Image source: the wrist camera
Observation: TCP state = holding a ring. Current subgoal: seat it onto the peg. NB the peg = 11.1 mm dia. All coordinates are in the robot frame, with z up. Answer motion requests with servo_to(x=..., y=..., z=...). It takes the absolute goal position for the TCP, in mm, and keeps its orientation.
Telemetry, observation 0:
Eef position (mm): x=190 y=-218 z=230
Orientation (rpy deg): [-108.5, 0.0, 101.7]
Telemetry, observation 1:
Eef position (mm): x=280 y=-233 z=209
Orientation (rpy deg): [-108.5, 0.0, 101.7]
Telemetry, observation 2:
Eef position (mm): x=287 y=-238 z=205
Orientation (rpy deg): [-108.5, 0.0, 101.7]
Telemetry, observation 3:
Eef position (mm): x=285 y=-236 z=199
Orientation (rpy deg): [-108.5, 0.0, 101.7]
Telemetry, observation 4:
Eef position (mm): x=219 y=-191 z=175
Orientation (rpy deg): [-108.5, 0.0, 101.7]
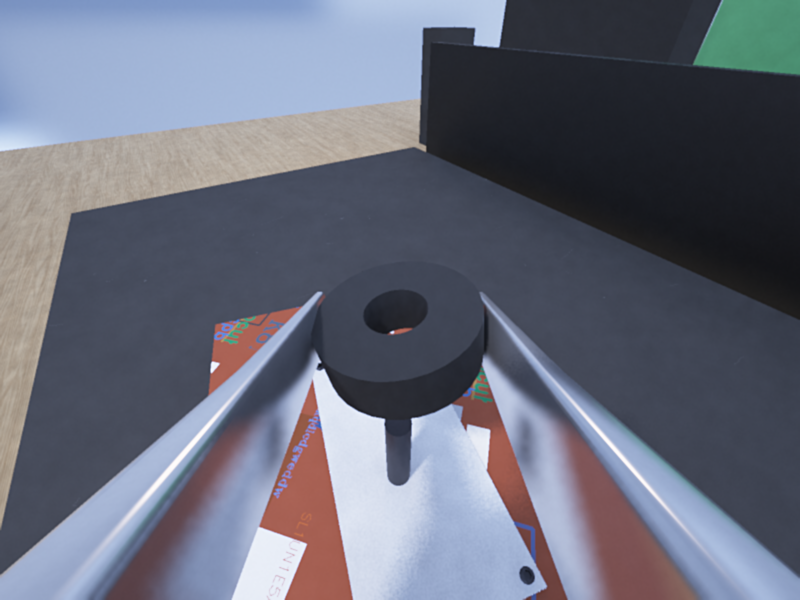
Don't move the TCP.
servo_to(x=219, y=-191, z=175)

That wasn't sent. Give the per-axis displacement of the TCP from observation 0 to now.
x=29 y=27 z=-55
